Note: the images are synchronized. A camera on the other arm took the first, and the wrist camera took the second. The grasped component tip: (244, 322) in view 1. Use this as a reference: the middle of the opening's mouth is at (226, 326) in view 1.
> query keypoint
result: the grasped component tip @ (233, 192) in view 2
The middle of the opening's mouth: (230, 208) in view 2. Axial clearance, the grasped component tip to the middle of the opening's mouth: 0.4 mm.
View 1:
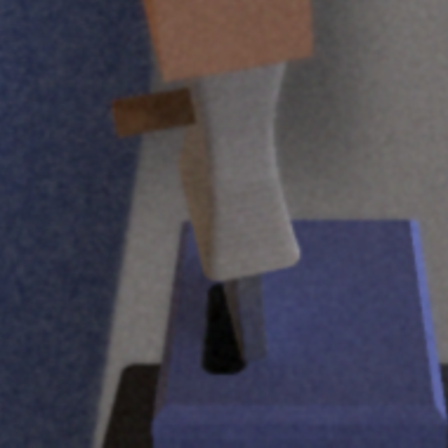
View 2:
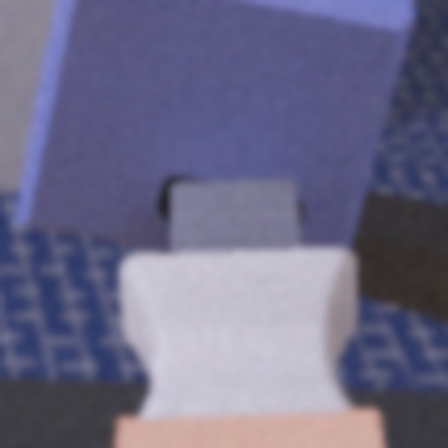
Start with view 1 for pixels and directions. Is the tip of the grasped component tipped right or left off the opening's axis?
Right
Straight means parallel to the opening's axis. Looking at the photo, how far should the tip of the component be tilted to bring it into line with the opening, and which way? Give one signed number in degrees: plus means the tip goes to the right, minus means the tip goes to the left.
-3°
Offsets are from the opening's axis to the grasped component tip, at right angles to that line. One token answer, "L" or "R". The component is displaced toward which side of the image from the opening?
R
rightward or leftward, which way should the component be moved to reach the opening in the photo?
leftward
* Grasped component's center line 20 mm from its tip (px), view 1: (230, 150)
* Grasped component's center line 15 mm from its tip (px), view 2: (240, 307)
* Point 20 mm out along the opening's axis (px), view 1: (221, 148)
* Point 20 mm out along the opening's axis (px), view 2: (229, 355)
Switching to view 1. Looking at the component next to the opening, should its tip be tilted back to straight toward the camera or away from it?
Its tip should be tilted back toward the camera.
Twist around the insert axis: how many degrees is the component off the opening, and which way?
14°, counterclockwise
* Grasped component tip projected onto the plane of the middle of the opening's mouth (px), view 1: (245, 325)
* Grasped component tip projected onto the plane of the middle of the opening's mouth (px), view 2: (233, 190)
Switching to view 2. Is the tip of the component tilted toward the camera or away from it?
toward
